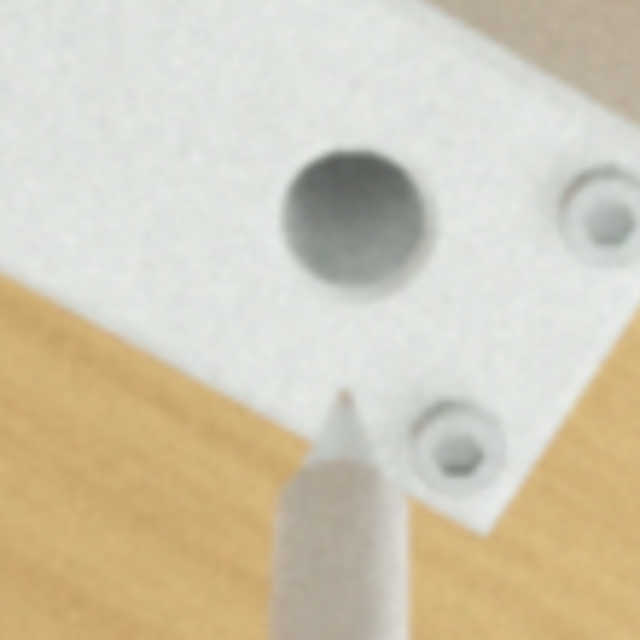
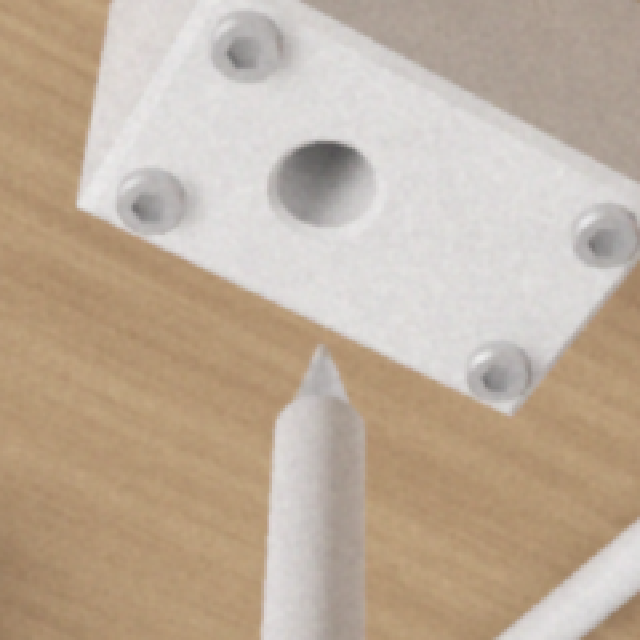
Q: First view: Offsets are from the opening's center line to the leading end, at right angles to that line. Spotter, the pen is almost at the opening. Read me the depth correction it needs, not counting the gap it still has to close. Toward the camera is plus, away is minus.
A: +1 mm
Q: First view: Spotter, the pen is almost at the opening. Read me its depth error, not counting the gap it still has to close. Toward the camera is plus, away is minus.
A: -1 mm
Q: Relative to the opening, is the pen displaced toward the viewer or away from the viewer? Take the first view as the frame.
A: Away from the viewer
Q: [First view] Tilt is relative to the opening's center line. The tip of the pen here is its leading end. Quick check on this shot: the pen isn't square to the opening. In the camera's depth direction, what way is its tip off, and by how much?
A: Toward the camera, 7°
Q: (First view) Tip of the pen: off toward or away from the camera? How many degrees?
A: Toward, 7°
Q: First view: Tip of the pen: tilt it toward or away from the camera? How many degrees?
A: Away, 7°
